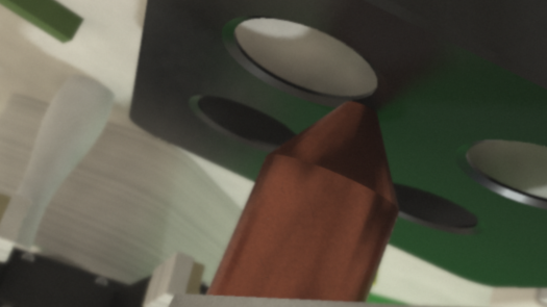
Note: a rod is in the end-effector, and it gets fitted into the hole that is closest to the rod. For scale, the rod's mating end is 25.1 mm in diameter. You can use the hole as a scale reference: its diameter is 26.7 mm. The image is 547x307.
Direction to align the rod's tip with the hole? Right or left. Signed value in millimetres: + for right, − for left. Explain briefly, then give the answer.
Tip at (361, 109), hole at (302, 65)
Gap along the axis ≈ 0.5 mm
Pushed straight in, it lands at (361, 107)
Its miss has a component of 70.6 px right
Scale that way ≈ 5.62 px/mm
Offset = 70.6 / 5.62 = 12.6 mm
Answer: -12.6
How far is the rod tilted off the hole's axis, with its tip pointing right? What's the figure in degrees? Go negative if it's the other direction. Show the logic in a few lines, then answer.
Tip at (361, 109)
30 mm back along its center line: (298, 265)
If it were straight, that would be at (303, 266)
The difference has a component of 4.4 px left
At about 6.02 px/mm, that's 4.4 / 6.02 = 0.7 mm
Its rear end leans asin(0.7 / 30) = 1° that way, so its tip points right
Answer: 1
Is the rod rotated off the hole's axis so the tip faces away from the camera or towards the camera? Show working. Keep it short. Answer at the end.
If it were straight, the rod would be seen about 68° from end-on
It's seen about 74° from end-on
Its rear end leans 74 - 68 = 6° away from the camera, so its tip points towards the camera
Answer: towards
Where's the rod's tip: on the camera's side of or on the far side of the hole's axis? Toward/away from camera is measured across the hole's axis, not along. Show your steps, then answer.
Tip at (361, 109), hole at (302, 65)
Gap along the axis ≈ 0.5 mm
Pushed straight in, it lands at (361, 107)
Its miss has a component of 17.0 px away from the camera
Scale that way ≈ 2.15 px/mm
Offset = 17.0 / 2.15 = 7.9 mm
Answer: far side
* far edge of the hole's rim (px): (295, 92)
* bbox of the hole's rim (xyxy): [232, 22, 375, 103]
